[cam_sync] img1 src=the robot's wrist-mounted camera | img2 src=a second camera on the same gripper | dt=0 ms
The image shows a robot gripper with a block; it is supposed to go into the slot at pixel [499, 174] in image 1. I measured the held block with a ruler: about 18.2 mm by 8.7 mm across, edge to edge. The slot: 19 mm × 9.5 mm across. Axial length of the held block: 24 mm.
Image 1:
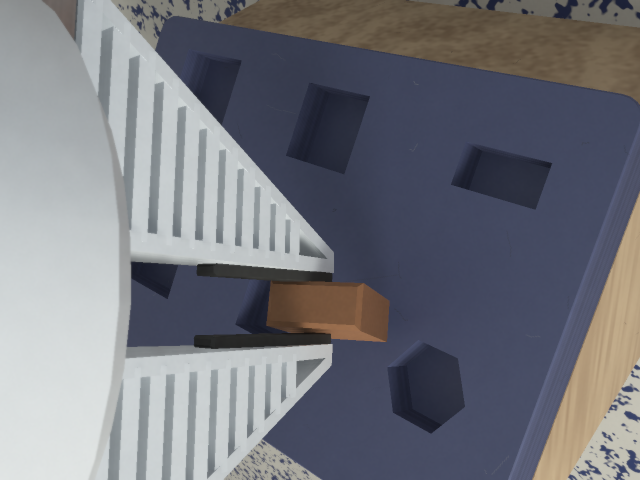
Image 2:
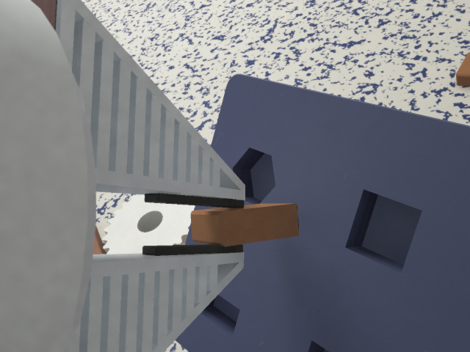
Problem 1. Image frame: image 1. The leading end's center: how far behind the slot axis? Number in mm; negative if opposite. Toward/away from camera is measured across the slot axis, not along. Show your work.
Image 1: leading end at (347, 319), slot at (499, 174)
Image 2: leading end at (280, 218), slot at (216, 309)
Let g be the gap along the axis, d the offset away from image 1's camera, and s the offset downward in image 1
s ≈ 36.6 mm
In image 1 it looks 12.4 mm out along the axis: 0.41 g + 0.87 d - 0.29 s = 12.4
In image 2 it looks -22.2 mm out along the axis: 0.72 g - 0.62 d - 0.32 s = -22.2
Solving: g = 5.8 mm, d = 23.7 mm
Answer: 23.7

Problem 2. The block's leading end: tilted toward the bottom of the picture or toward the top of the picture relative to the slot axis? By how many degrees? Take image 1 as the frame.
down, 10°

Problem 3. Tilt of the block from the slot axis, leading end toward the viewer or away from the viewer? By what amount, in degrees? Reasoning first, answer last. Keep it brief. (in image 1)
Leading end at (347, 319)
20 mm back along its center line: (319, 307)
If it were straight, that would be at (290, 317)
The difference has a component of 22.6 px toward the viewer
At about 4.25 px/mm, that's 22.6 / 4.25 = 5.3 mm
Its back end leans asin(5.3 / 20) = 15° that way, so its leading end points away from the viewer
Answer: away, 15°

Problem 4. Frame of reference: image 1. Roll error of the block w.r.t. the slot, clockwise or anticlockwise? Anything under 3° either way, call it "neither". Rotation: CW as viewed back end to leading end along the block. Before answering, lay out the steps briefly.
Across its leading end, its midline runs from (346, 335) to (349, 303)
Matched to the slot, that would run from (341, 334) to (354, 305)
So it's rolled about 20° anticlockwise
Answer: anticlockwise
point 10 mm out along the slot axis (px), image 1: (479, 164)
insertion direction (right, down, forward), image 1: [0.58, 0.12, 0.81]
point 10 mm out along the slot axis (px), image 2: (194, 313)
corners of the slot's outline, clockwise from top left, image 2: (201, 283), (240, 309), (232, 336), (194, 308)
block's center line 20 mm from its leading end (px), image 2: (218, 226)
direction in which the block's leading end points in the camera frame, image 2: [0.87, -0.06, 0.50]
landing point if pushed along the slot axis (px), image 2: (293, 218)
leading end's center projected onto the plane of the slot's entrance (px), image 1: (362, 320)

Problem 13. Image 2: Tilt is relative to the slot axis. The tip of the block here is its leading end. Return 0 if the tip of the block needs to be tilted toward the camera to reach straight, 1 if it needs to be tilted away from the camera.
1

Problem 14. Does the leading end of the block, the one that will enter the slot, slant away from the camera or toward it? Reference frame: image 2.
toward
